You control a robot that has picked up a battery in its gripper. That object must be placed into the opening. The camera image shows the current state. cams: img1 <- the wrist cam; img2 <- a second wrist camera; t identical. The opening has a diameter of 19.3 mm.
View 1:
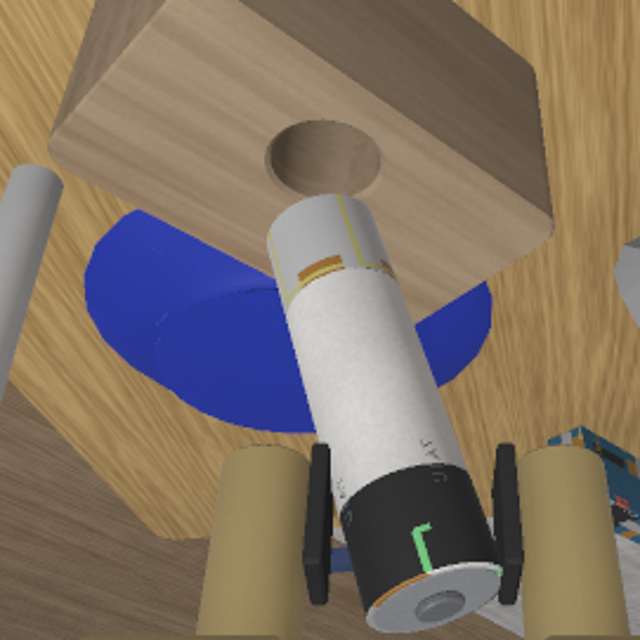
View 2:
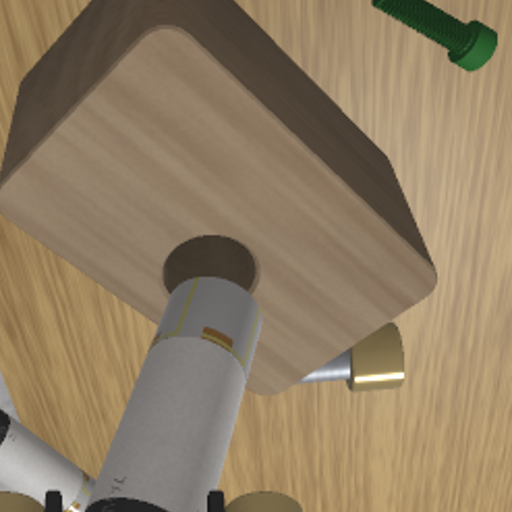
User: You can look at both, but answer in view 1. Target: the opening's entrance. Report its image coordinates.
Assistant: [325, 165]

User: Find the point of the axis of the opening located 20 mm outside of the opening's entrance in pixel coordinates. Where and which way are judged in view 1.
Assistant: [318, 253]

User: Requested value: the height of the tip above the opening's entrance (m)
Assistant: 0.0139 m

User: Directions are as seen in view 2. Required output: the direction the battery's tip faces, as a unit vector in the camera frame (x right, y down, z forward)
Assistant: [0.28, -0.68, 0.68]

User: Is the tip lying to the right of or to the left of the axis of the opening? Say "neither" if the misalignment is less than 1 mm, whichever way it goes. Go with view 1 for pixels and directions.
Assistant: neither

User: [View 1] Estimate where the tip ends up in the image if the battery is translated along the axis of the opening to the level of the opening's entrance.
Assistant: [325, 173]

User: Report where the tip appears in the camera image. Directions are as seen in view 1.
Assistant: [320, 233]

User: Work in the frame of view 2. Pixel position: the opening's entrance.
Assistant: [209, 275]

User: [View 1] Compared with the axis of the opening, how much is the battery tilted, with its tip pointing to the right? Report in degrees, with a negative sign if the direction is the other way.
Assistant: -16

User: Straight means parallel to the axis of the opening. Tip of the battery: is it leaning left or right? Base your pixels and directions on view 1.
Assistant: Left.

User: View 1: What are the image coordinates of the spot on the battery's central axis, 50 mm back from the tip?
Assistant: [404, 496]

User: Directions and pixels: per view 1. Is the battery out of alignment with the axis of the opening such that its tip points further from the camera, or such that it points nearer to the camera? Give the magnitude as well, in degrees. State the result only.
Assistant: Further, 4 degrees

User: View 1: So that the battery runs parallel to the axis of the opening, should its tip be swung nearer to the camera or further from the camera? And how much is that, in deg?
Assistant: Nearer, 4 degrees

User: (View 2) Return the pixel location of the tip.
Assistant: [215, 313]

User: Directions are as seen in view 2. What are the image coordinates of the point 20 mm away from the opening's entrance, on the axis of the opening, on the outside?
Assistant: [216, 342]

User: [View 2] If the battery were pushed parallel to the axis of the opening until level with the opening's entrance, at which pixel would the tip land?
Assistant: [210, 268]

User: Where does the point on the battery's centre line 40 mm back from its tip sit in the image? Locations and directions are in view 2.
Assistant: [159, 478]

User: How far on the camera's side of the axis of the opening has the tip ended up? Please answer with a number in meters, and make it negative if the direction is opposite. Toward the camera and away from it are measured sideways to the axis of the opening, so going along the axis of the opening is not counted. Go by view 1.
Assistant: -0.0020

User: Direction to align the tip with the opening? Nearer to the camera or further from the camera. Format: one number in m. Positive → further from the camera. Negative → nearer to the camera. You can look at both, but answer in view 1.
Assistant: -0.0020

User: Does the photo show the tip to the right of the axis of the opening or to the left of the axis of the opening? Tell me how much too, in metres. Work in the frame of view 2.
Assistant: Right, 0.0004 m

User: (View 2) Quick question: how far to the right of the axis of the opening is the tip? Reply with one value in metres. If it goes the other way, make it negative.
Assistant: +0.0004
